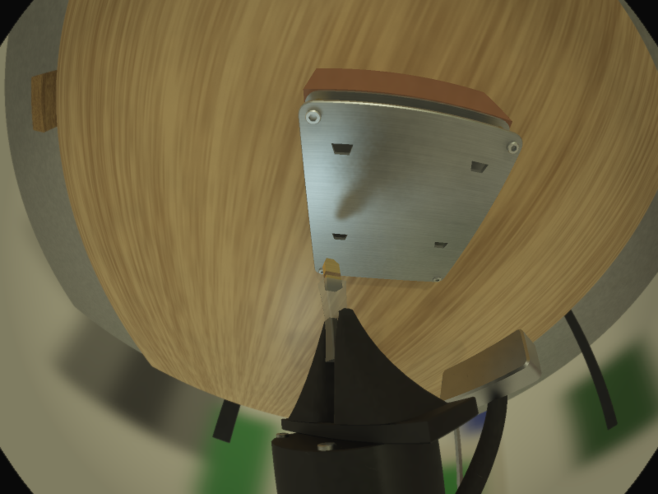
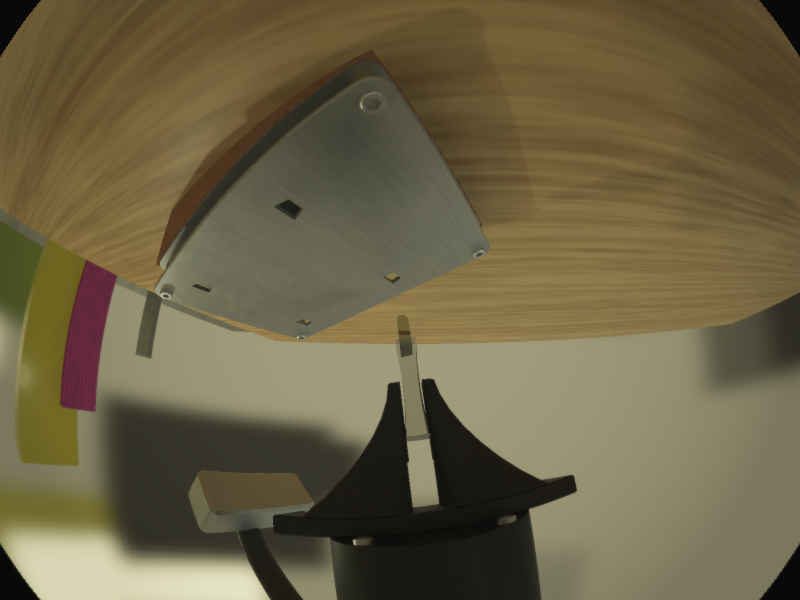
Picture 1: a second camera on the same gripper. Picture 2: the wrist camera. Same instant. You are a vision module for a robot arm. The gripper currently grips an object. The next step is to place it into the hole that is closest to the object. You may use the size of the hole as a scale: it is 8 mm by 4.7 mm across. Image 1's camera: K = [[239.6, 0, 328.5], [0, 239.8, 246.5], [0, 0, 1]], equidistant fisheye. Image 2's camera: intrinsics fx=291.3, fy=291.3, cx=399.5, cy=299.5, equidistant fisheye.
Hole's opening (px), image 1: (339, 236)
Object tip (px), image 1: (329, 259)
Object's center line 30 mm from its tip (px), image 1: (336, 320)
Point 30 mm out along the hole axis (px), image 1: (334, 288)
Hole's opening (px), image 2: (392, 278)
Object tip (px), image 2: (402, 317)
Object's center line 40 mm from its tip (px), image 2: (415, 417)
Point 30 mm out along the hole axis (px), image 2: (409, 348)
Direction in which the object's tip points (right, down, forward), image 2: [-0.11, -0.80, 0.60]
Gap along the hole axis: 16 mm
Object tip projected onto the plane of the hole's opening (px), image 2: (393, 282)
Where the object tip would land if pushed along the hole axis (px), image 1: (332, 234)
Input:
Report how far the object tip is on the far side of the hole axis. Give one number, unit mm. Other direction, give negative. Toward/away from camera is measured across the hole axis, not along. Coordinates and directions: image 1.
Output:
-2
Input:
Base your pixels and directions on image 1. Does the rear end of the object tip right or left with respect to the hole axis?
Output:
Right
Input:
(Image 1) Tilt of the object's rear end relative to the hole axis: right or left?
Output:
Right
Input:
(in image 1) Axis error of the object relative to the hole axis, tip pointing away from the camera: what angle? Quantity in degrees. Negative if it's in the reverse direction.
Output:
1
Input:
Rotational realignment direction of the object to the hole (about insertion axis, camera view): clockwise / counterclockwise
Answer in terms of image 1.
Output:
counterclockwise
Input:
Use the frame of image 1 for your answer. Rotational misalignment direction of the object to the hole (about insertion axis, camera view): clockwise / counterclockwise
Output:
clockwise
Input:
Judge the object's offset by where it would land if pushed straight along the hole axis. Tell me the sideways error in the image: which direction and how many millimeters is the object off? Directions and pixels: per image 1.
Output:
Left, 4 mm
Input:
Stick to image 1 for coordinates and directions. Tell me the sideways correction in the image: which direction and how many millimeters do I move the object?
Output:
Right, 4 mm
